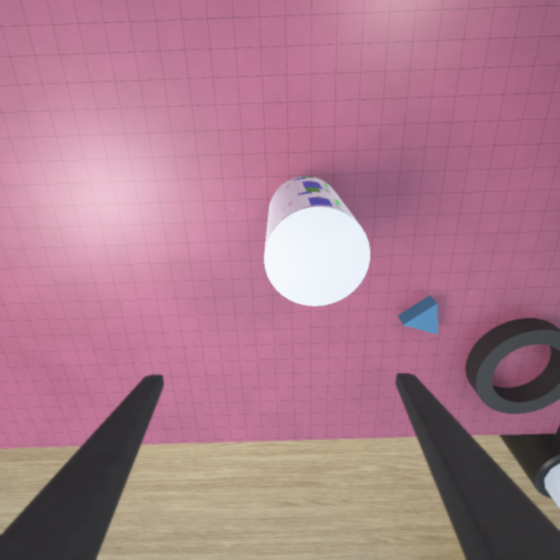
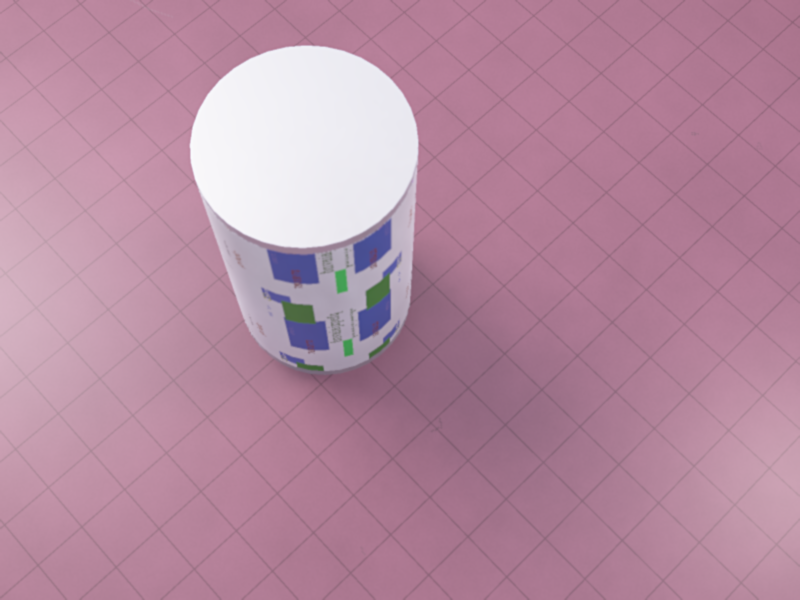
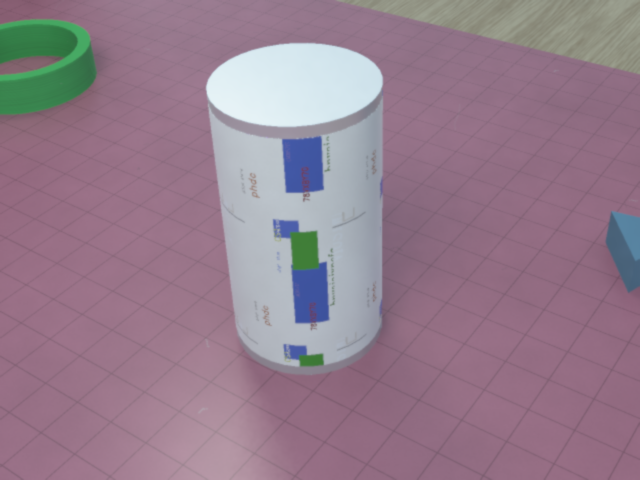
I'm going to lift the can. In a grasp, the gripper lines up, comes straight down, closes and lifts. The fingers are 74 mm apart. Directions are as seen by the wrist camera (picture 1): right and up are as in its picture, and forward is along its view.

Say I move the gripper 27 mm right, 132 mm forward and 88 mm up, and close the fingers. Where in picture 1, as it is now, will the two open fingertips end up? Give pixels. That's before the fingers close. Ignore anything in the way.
(265, 196) and (374, 195)

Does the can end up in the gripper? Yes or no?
No
